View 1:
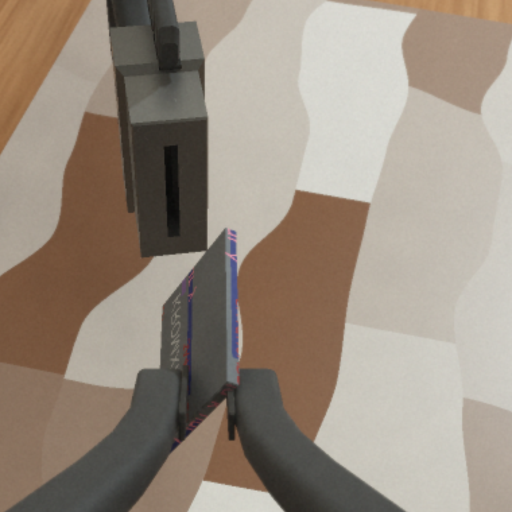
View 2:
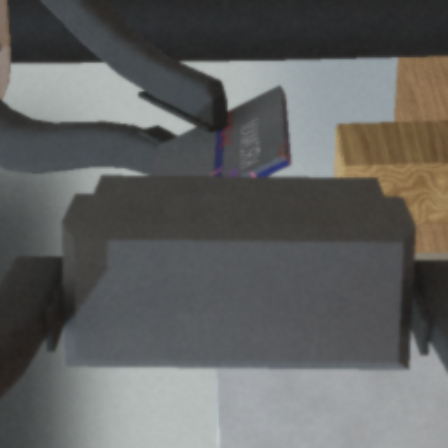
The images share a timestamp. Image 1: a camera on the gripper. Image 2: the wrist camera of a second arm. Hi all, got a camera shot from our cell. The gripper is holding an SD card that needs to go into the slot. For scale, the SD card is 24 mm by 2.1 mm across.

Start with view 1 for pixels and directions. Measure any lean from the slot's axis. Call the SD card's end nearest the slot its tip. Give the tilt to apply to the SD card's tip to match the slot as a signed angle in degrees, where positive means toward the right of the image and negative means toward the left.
-8°

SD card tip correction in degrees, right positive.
-8

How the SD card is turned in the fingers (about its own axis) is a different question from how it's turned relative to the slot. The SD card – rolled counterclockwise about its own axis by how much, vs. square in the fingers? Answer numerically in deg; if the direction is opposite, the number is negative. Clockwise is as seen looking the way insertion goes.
-28

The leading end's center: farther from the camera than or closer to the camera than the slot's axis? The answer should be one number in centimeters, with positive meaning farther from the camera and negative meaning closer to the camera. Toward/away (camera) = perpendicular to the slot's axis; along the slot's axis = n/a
-0.31

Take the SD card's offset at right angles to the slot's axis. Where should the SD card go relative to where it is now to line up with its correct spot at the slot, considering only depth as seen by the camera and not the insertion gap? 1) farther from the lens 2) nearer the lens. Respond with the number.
1

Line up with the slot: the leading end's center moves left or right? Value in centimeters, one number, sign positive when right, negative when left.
-0.21

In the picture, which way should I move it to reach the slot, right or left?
left

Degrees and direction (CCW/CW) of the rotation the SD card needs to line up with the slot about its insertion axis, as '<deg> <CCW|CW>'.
28 CCW

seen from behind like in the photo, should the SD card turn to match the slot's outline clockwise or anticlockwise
anticlockwise

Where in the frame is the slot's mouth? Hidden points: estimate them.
(172, 193)

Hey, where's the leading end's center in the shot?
(197, 269)

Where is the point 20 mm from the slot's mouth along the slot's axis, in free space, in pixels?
(185, 269)

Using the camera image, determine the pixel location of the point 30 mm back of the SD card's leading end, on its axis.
(195, 411)

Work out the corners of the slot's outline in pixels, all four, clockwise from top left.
(163, 146), (177, 145), (180, 236), (167, 237)

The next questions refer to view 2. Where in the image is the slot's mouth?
(238, 227)

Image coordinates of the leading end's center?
(216, 194)

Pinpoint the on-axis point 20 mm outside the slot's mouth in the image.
(239, 188)

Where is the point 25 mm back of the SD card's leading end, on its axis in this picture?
(220, 134)

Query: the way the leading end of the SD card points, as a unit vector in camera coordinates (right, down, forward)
[-0.01, 0.40, -0.92]

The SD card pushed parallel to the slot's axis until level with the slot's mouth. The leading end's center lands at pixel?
(213, 239)

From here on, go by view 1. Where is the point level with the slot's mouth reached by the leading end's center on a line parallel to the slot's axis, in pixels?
(181, 180)

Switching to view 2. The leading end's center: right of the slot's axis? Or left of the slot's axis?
Left
